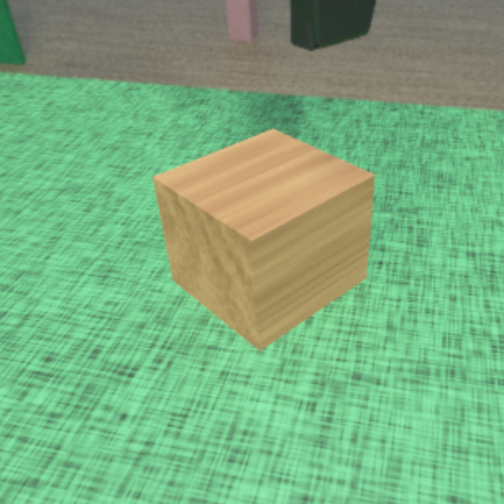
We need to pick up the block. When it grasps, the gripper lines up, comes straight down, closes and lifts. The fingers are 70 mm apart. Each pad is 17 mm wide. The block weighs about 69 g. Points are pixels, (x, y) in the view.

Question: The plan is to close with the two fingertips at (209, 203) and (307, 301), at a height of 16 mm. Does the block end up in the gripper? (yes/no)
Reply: yes
